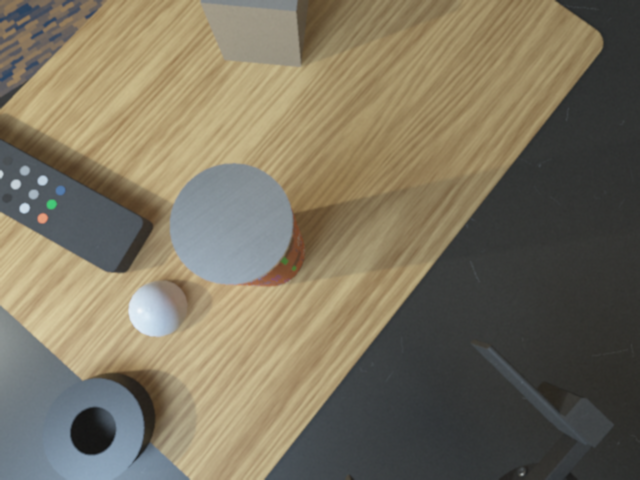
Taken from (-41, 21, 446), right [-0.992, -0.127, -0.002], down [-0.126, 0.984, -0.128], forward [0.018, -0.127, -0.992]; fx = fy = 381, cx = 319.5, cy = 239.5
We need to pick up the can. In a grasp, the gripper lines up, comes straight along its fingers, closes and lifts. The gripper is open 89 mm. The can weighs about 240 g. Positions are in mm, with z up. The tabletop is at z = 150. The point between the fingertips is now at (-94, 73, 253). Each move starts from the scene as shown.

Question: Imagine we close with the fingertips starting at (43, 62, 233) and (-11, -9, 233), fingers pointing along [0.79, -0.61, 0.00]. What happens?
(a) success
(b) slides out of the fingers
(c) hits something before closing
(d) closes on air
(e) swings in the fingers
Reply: c

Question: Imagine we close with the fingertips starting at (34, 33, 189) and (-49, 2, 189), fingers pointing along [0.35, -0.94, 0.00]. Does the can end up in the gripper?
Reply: No

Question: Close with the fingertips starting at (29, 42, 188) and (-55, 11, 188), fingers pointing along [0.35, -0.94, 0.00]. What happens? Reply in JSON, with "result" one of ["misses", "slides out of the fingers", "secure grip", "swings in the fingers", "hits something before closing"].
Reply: {"result": "misses"}
